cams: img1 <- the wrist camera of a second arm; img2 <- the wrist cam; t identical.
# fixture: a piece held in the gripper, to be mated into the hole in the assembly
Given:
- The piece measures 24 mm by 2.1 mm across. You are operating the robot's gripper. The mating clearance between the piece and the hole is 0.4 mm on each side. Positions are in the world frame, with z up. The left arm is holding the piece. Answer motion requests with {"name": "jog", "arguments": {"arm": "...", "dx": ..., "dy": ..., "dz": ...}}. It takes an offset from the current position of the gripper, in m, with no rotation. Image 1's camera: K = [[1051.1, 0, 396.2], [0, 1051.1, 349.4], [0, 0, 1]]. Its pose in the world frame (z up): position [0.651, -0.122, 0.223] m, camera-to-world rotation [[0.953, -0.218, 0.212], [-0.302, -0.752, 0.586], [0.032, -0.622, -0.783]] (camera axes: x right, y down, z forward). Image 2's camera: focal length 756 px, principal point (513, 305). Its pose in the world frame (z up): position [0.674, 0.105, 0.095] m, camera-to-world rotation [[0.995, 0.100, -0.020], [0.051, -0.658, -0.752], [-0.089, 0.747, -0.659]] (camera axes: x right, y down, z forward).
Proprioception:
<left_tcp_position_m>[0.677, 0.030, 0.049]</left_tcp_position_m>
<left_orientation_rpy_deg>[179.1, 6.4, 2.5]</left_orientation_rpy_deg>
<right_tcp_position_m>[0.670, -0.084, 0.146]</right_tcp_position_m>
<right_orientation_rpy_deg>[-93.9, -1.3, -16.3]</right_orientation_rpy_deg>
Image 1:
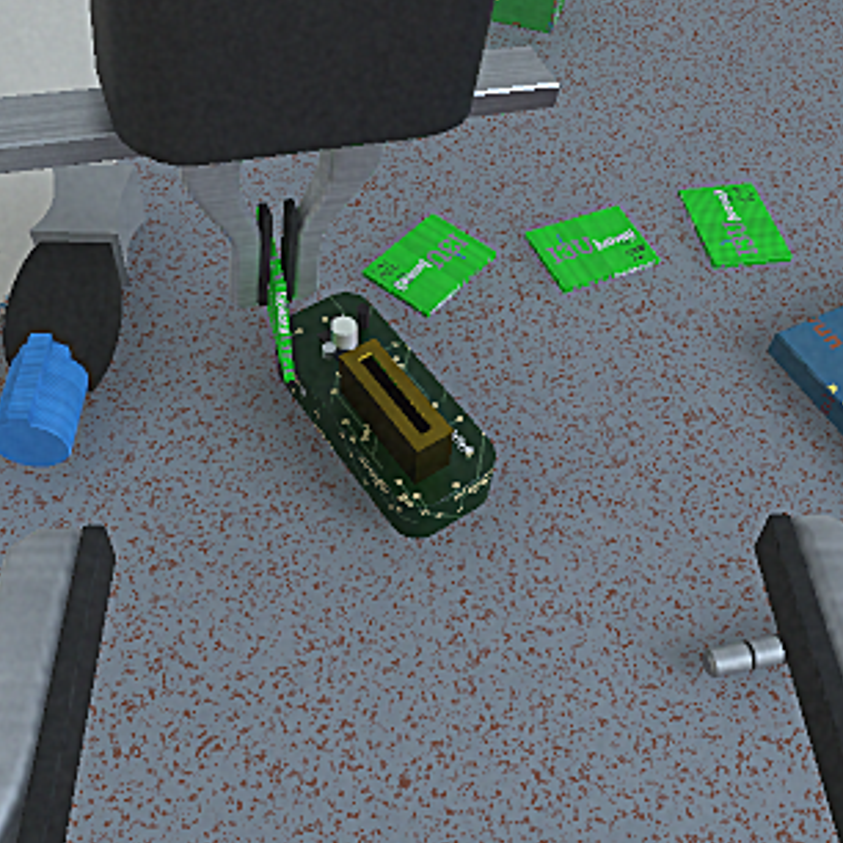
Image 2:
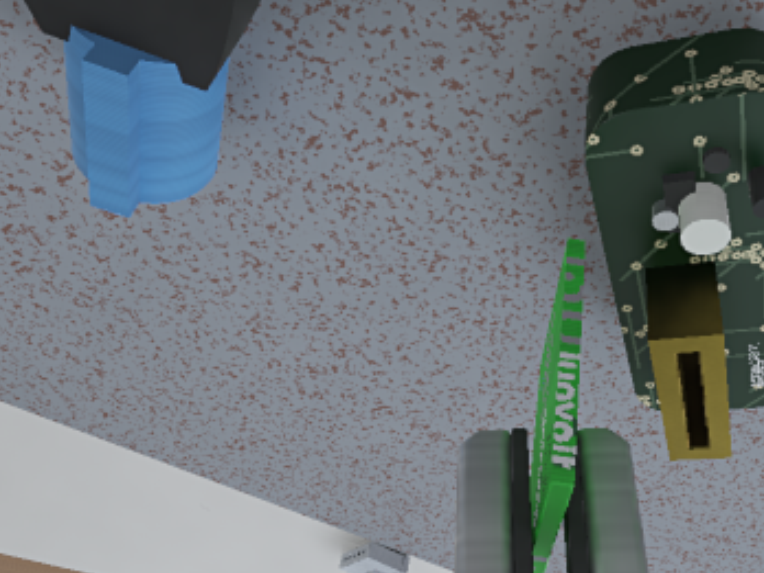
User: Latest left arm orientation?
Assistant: [179.1, 6.4, 2.5]
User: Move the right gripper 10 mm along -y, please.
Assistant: {"name": "jog", "arguments": {"arm": "right", "dx": 0.000, "dy": -0.010, "dz": 0.000}}
